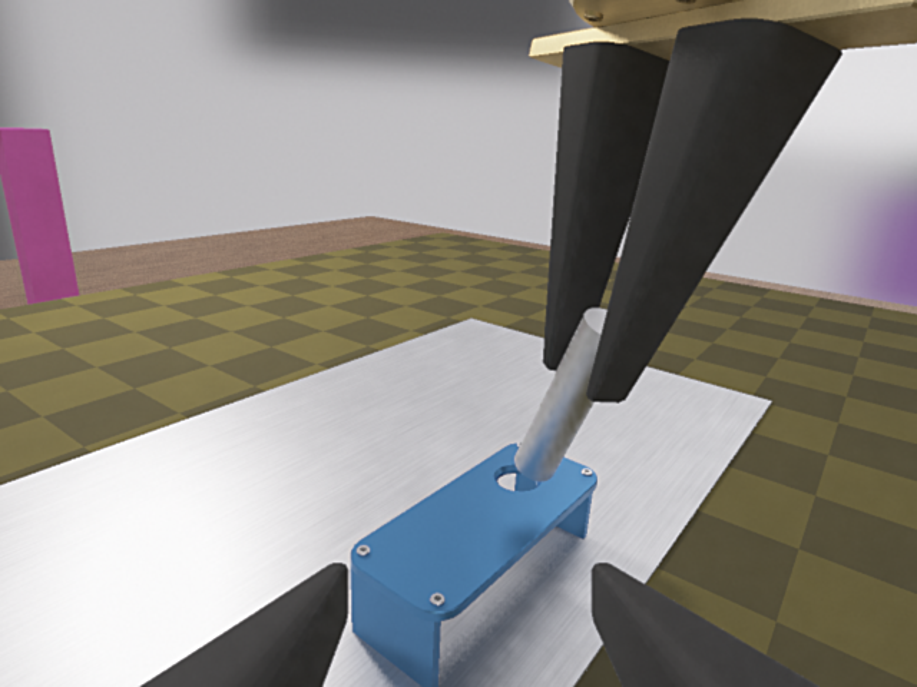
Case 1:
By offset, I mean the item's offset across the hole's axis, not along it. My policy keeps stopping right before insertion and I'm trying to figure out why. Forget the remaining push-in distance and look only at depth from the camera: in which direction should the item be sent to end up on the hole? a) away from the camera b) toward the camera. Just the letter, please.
a
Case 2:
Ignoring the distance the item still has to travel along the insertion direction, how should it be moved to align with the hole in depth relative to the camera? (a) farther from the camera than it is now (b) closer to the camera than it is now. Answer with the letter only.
a
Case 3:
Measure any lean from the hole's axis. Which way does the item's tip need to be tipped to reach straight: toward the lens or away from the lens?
Toward the lens, by 15°.
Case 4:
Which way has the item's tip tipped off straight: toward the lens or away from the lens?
Away from the lens, by 15°.
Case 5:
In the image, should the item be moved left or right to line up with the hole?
Left
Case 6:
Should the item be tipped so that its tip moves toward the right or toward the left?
Its tip should move toward the right.
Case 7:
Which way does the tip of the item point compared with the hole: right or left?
Left
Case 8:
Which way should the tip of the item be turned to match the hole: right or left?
Right
